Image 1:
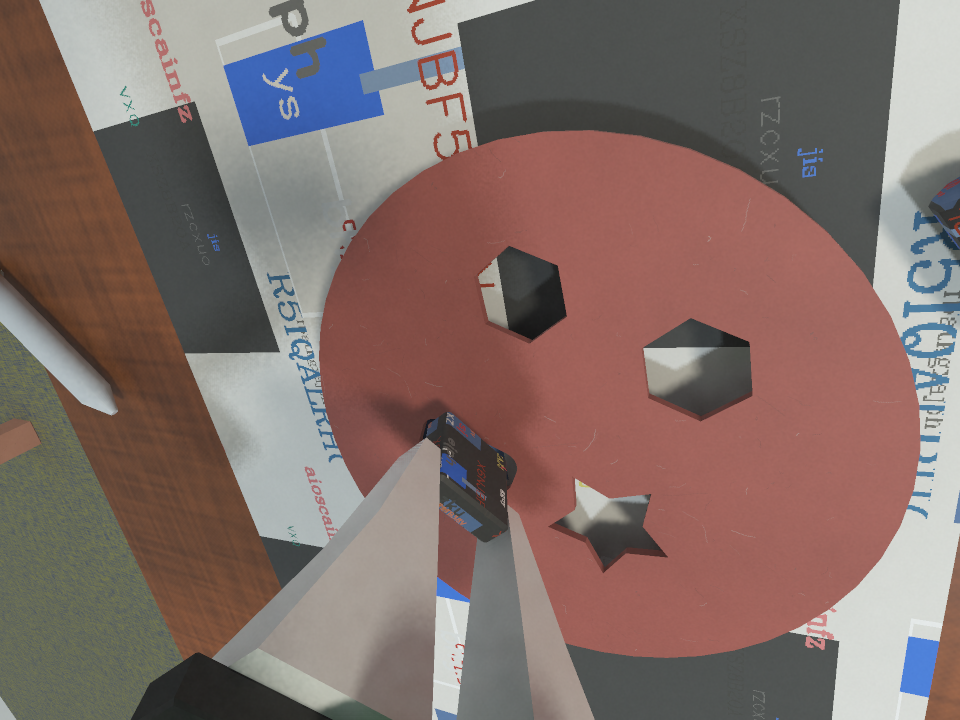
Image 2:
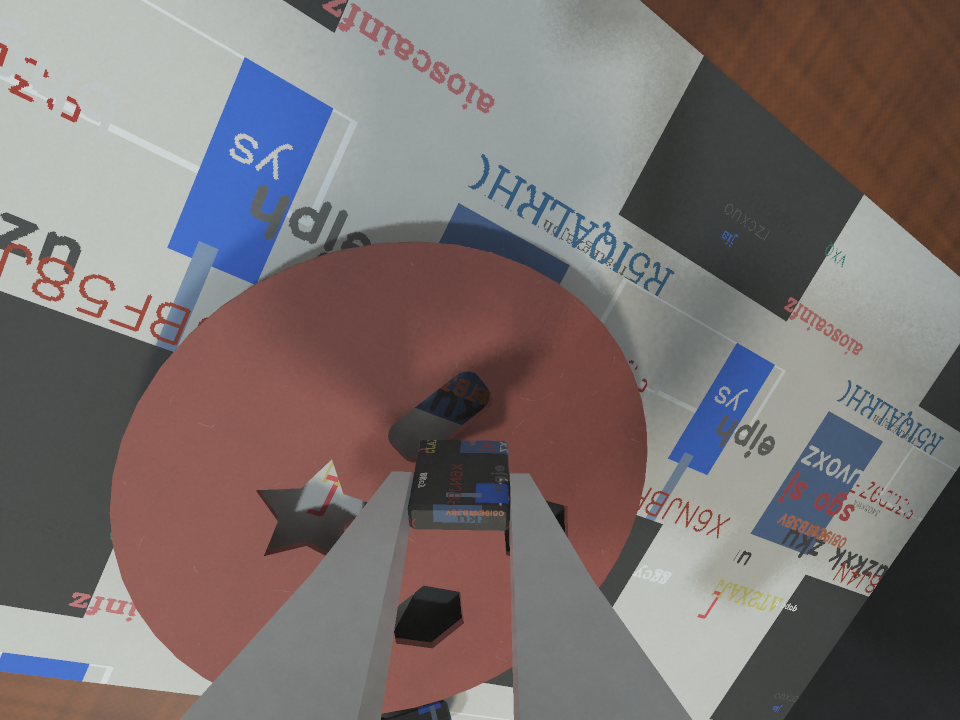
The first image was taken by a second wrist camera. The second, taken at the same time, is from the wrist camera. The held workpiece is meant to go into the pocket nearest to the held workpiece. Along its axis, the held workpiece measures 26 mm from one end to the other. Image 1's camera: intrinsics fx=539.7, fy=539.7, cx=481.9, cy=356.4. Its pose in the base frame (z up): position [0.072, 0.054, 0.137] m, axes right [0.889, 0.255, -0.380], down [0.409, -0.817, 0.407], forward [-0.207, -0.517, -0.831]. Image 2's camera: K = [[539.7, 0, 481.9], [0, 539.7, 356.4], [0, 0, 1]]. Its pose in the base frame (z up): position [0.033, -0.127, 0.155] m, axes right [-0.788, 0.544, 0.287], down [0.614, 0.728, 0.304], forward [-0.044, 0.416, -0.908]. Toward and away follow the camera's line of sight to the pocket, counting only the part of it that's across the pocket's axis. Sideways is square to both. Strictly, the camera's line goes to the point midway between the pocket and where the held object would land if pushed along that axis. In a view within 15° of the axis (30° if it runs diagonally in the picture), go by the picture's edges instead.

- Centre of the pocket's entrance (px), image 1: (466, 455)
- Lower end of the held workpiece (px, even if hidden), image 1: (468, 442)
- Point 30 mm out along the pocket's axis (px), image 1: (419, 520)
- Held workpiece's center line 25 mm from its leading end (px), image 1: (463, 509)
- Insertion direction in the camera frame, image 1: [0.38, -0.41, 0.83]
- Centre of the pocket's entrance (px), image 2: (441, 417)
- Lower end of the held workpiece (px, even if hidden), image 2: (463, 449)
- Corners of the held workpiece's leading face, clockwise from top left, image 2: (423, 440), (504, 441), (504, 459), (424, 458)
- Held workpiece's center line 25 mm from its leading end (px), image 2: (459, 517)
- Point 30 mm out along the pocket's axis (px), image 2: (468, 468)
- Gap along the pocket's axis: 5.7 mm
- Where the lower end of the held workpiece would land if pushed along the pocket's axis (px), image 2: (459, 440)
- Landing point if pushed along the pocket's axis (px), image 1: (475, 432)

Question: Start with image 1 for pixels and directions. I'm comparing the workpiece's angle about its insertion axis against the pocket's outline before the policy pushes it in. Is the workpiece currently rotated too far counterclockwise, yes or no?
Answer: No.

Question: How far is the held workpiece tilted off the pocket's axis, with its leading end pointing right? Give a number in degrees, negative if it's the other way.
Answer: -21

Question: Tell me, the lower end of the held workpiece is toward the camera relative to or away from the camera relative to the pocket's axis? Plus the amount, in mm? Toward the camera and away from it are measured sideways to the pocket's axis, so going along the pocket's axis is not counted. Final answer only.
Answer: Toward, 9.6 mm

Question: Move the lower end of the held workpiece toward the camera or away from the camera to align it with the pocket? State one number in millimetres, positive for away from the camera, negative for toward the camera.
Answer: +9.6

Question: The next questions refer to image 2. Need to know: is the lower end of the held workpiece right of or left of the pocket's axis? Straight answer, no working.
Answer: Right

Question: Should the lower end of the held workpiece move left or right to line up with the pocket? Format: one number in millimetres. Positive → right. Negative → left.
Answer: -1.3
